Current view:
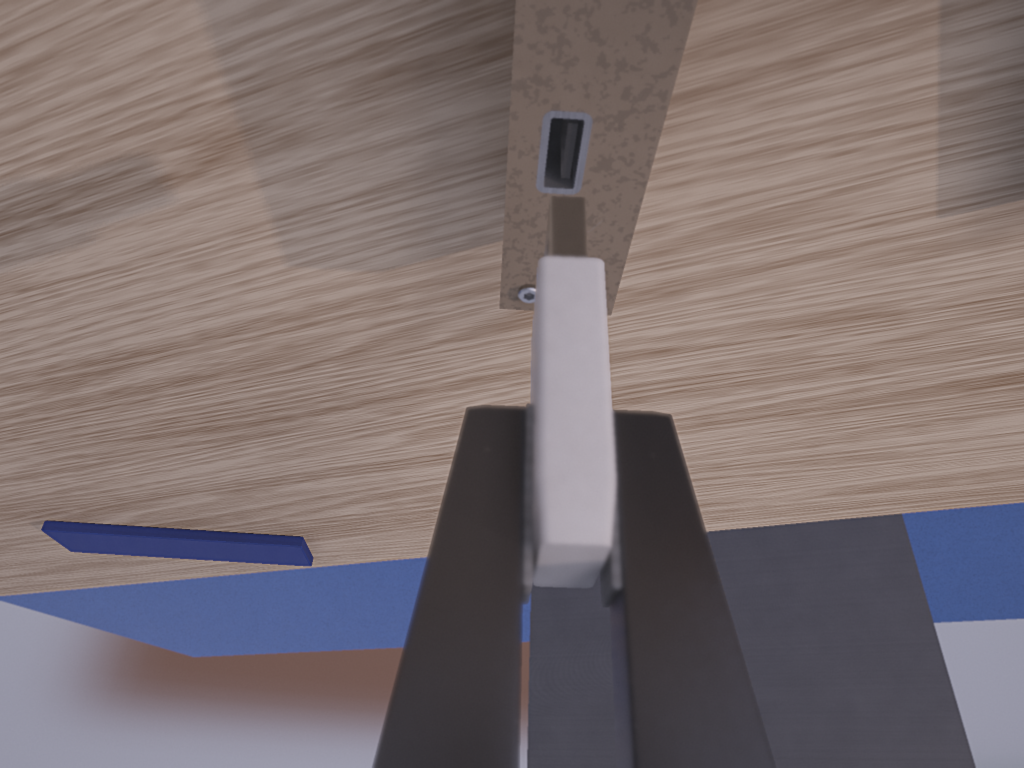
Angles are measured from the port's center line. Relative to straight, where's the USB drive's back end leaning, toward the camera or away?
It's leaning away from the camera.
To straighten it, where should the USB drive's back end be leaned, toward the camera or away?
It should be leaned toward the camera.
